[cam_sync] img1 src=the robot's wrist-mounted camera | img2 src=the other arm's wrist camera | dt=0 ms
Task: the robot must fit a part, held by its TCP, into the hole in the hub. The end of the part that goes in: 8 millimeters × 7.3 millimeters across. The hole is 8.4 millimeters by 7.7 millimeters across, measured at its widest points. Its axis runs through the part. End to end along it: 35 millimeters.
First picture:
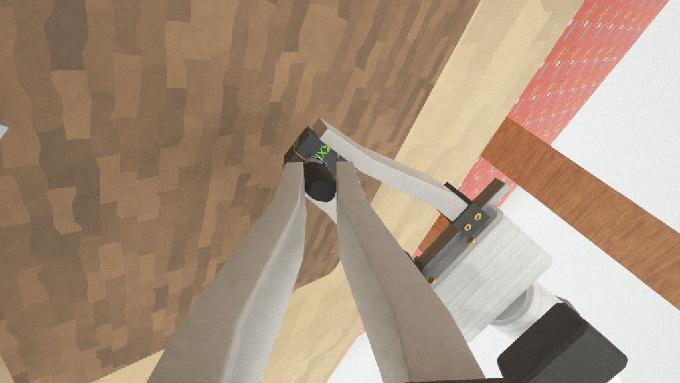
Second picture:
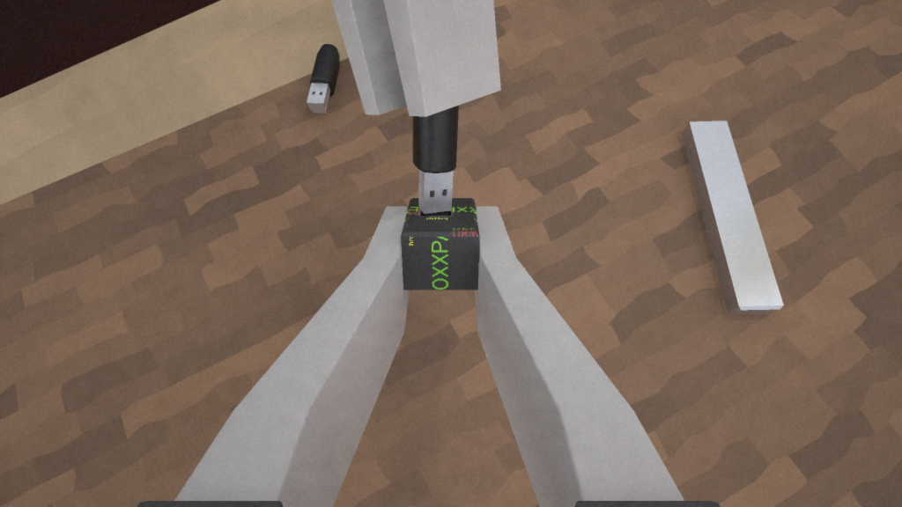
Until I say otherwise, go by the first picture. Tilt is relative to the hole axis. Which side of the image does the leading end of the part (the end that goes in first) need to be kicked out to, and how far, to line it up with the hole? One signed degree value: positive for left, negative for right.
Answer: -3°

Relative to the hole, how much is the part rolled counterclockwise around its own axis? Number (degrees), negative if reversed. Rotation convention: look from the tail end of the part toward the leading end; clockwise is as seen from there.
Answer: 22

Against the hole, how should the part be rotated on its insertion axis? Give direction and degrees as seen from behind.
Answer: Clockwise 22°

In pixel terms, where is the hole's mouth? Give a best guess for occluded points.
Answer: (314, 166)

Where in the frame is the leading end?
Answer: (311, 166)

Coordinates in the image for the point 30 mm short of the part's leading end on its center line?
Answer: (320, 187)

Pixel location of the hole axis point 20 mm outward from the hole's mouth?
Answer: (318, 179)

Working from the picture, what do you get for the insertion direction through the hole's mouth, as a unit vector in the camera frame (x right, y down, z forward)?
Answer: [-0.14, -0.35, 0.93]

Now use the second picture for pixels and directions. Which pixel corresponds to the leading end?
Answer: (433, 208)

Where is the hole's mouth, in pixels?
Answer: (436, 211)

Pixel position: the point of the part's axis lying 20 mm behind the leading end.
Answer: (434, 136)

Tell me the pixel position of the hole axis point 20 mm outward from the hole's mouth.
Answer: (435, 138)

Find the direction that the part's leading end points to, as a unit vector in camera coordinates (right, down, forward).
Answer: [-0.04, 0.89, 0.46]

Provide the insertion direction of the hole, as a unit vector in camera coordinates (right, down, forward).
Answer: [0.00, 0.91, 0.42]

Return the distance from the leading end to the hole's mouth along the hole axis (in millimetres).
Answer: 0 mm

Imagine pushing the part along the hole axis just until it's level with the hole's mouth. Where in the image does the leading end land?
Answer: (433, 209)

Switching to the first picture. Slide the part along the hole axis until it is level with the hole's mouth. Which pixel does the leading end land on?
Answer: (311, 165)

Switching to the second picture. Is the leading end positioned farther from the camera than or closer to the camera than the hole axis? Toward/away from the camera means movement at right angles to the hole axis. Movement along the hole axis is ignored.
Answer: Farther
